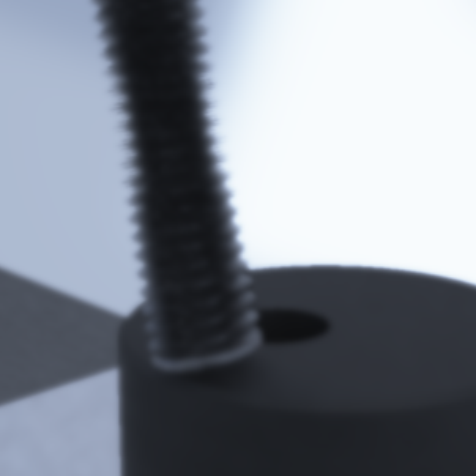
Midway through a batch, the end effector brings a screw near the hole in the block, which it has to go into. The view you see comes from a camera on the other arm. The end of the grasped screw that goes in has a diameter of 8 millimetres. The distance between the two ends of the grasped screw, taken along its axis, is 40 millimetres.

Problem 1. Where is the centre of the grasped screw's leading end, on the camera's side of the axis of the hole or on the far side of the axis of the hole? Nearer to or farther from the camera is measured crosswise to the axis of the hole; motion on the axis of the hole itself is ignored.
camera's side
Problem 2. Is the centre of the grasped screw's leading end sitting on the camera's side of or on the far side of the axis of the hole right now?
camera's side
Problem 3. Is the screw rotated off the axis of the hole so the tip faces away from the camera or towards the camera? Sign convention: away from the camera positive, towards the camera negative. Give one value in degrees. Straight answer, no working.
-6
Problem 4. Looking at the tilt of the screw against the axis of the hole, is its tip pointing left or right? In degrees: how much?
right, 9°
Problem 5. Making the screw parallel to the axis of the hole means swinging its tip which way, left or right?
left
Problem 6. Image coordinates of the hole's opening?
(276, 325)
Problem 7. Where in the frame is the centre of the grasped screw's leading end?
(207, 354)
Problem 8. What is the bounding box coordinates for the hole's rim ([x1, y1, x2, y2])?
[222, 308, 330, 344]
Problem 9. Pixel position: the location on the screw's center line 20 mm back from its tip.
(160, 71)
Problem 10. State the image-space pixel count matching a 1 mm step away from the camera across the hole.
4.2
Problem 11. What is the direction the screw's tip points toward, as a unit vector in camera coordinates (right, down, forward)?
[0.17, 0.99, 0.01]
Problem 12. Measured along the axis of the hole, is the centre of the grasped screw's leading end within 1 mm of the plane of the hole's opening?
yes
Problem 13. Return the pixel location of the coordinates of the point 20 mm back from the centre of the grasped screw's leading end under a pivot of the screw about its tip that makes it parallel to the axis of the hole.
(203, 67)
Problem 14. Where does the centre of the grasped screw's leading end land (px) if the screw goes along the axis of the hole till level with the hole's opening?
(207, 365)
